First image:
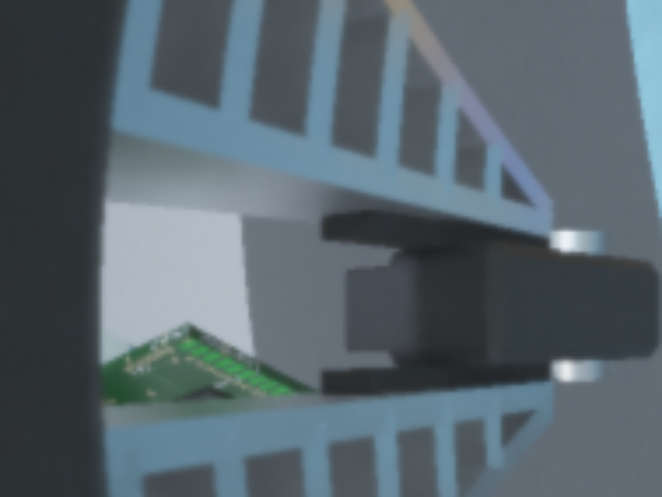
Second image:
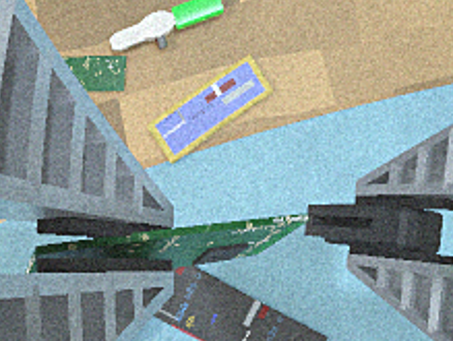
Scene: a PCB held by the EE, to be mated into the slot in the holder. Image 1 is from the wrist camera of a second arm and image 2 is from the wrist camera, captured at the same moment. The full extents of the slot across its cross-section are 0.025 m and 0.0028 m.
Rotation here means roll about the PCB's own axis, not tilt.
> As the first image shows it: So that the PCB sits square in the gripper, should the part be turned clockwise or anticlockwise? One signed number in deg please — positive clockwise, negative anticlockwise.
-17
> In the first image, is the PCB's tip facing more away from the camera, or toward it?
toward
